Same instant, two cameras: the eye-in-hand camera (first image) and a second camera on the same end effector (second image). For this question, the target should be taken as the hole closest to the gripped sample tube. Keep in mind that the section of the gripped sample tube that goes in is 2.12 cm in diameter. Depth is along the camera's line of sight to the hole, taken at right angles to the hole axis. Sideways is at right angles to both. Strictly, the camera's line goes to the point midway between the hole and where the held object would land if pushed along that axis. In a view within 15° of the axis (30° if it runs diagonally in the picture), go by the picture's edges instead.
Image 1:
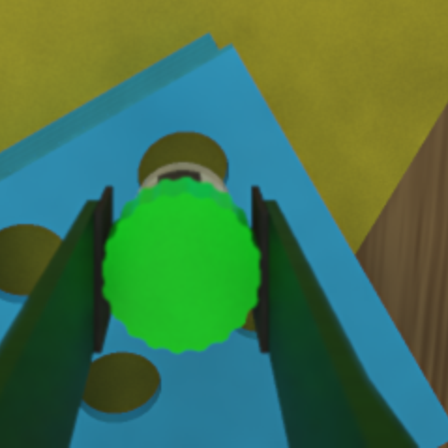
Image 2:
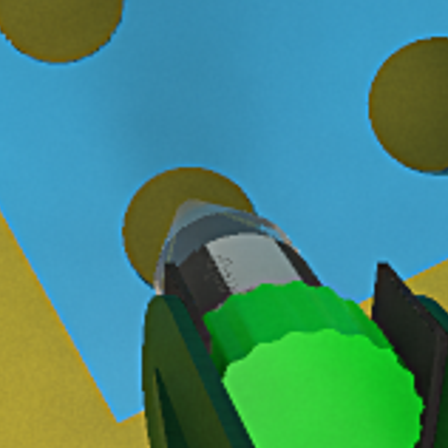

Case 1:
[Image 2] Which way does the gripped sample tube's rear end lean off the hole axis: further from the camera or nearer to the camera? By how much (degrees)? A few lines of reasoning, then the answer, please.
Tip at (192, 214)
50 mm back along its center line: (303, 414)
If it were straight, that would be at (253, 312)
The difference has a component of 120.0 px further from the camera
At about 8.61 px/mm, that's 120.0 / 8.61 = 13.9 mm
Its rear end leans asin(13.9 / 50) = 16° that way, so its tip points nearer to the camera
So: further, 16 deg
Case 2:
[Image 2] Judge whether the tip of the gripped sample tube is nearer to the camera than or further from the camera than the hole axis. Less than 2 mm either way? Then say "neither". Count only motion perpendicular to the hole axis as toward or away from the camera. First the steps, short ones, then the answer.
Image 2: tip at (192, 214), hole at (191, 234)
Image 1: tip at (183, 188), hole at (183, 173)
Let g be the gap along the axis, d the offset away from image 2's camera, and s the offset to the right in image 2
s ≈ 1.8 mm
In image 2 it looks -2.6 mm out along the axis: 0.27 g + 0.96 d - 0.02 s = -2.6
In image 1 it looks 3.4 mm out along the axis: 0.49 g - 0.83 d + 0.28 s = 3.4
Solving: g = 0.9 mm, d = -2.9 mm
So: nearer
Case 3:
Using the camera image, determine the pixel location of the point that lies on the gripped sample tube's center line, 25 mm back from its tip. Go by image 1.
(182, 221)
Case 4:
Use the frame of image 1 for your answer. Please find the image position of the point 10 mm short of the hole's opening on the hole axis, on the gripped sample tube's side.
(188, 195)
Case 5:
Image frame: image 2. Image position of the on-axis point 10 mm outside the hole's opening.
(200, 250)
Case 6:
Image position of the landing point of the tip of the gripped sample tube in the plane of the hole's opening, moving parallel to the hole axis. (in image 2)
(191, 213)
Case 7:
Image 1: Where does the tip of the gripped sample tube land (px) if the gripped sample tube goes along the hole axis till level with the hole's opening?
(183, 186)
